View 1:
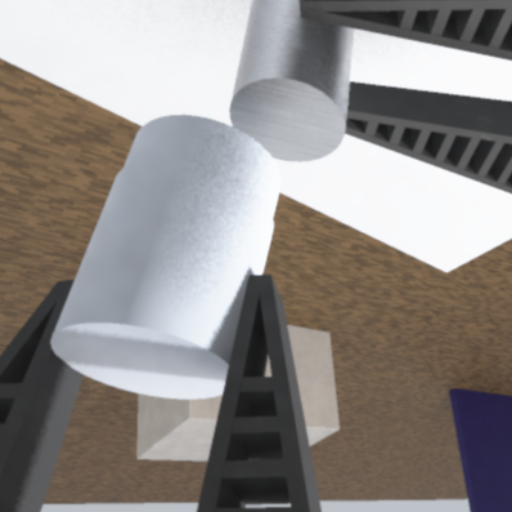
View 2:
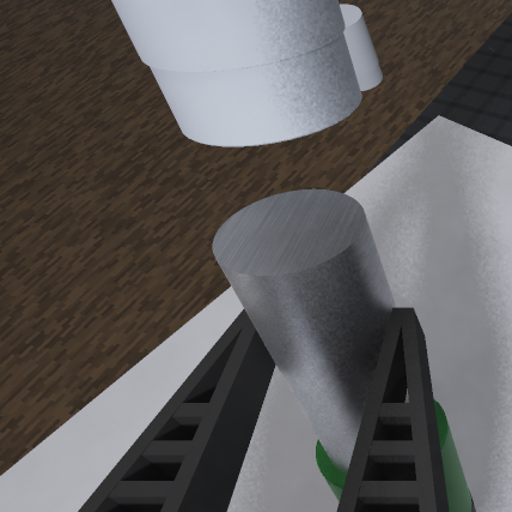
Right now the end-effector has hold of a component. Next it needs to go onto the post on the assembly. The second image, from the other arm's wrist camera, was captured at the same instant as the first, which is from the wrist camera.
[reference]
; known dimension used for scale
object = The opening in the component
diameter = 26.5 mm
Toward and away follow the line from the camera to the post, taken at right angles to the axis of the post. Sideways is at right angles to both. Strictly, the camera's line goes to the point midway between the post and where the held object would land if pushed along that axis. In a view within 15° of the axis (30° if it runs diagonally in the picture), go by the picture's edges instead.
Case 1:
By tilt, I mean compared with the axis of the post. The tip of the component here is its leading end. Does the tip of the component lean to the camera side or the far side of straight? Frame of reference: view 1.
It leans to the camera side, by 2°.
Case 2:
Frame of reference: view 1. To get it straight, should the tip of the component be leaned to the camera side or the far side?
Lean it 2° to the far side.
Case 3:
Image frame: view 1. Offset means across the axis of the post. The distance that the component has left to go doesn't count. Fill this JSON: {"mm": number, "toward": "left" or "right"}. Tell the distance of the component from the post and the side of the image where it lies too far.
{"mm": 14.0, "toward": "left"}
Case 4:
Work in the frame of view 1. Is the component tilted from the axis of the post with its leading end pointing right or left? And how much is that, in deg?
right, 4°
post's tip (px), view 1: x=288, y=123
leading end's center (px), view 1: x=209, y=166
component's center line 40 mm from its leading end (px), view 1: x=155, y=338
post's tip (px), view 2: x=290, y=229
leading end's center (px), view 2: x=275, y=110
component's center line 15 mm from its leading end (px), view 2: x=237, y=14
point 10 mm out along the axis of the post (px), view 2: x=268, y=177
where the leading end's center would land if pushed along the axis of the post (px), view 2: x=304, y=184
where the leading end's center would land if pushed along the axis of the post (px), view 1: x=220, y=115
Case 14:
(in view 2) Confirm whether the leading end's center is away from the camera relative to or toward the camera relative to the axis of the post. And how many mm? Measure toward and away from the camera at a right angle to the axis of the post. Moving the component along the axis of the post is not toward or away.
away, 13.3 mm
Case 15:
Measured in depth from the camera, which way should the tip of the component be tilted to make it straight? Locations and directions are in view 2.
Away from the camera
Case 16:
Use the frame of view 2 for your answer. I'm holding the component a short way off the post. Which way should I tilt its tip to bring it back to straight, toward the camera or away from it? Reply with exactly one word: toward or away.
away
